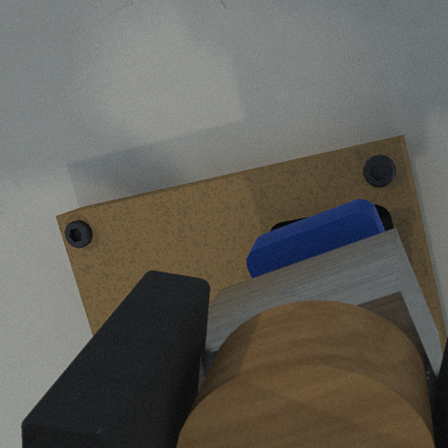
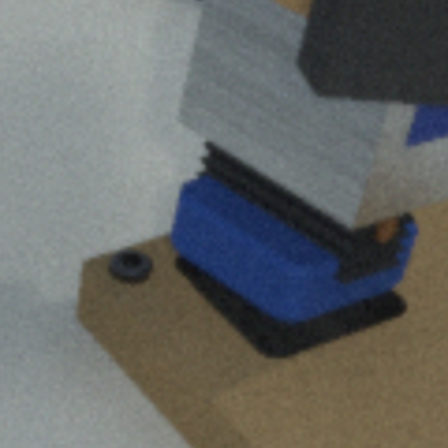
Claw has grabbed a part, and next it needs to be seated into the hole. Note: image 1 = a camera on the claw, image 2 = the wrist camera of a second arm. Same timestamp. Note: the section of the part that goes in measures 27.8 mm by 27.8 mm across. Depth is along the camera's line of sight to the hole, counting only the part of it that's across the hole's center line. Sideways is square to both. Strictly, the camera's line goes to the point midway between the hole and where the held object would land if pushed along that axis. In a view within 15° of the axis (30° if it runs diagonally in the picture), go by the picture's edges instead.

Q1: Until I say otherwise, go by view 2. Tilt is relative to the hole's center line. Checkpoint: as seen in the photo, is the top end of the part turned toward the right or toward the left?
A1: right
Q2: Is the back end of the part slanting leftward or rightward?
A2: It slants rightward.
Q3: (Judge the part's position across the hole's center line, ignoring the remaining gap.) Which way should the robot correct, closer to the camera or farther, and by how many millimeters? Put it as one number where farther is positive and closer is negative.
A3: +1 mm
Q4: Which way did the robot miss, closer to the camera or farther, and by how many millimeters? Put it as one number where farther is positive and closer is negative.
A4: -1 mm
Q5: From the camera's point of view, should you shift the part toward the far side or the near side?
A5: The far side
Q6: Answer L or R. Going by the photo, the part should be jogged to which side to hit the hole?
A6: R
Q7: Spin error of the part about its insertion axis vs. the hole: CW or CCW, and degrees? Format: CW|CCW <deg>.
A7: CCW 8.3
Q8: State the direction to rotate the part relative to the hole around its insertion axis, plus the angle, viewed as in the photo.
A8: clockwise, 8.3°
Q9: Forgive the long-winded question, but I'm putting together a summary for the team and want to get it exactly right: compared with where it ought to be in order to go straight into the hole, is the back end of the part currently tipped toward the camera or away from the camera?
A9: Away
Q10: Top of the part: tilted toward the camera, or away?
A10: Away
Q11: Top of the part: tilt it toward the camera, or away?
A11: Toward
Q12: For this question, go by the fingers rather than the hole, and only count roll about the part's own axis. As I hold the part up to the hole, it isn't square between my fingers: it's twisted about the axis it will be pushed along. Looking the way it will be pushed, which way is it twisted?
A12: Counterclockwise
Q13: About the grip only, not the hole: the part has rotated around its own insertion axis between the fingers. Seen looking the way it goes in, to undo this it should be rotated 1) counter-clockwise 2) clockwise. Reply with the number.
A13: 2
